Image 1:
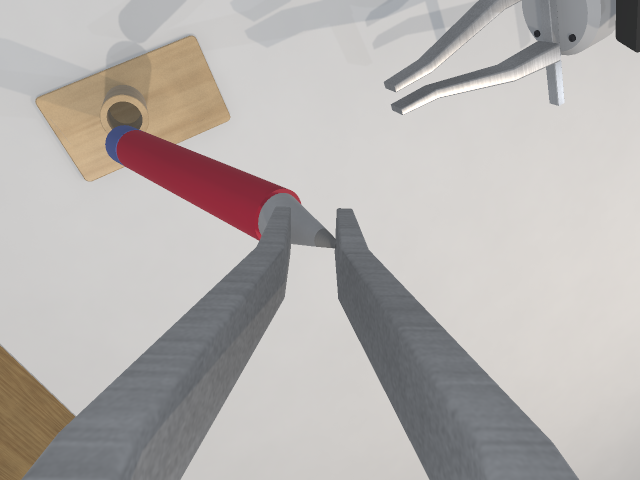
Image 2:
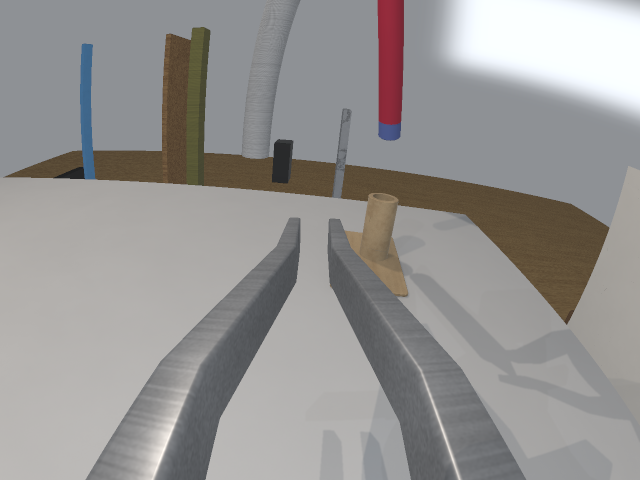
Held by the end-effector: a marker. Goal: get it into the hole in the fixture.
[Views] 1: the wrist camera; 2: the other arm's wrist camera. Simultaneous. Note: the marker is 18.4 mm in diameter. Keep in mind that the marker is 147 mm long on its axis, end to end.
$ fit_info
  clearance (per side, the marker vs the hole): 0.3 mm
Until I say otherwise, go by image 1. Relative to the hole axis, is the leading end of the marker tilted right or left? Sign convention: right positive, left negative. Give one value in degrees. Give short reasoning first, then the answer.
Leading end at (124, 144)
50 mm back along its center line: (172, 166)
If it were straight, that would be at (122, 171)
The difference has a component of 49.3 px right
At about 2.65 px/mm, that's 49.3 / 2.65 = 18.6 mm
Its tail end leans asin(18.6 / 50) = 22° that way, so its leading end points left
Answer: -22
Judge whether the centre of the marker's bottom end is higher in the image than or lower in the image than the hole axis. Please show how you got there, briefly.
Leading end at (124, 144), hole at (124, 118)
Gap along the axis ≈ 52.5 mm
Pushed straight in, it lands at (125, 125)
Its miss has a component of 6.7 px down in the image
Scale that way ≈ 1.79 px/mm
Offset = 6.7 / 1.79 = 3.7 mm
Answer: Lower
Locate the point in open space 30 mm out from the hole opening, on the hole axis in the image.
(124, 127)
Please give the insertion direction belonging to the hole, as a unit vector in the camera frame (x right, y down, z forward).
[-0.35, -0.38, 0.86]
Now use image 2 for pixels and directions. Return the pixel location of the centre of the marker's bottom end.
(389, 136)
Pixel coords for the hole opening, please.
(383, 197)
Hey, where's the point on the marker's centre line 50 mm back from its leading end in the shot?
(390, 78)
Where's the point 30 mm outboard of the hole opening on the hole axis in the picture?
(389, 163)
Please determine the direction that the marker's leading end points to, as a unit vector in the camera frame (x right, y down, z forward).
[0.08, 0.71, 0.70]
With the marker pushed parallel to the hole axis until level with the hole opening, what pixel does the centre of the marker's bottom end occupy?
(379, 196)
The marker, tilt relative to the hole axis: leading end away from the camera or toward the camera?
Away
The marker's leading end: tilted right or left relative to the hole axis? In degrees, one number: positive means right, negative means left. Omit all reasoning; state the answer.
+5
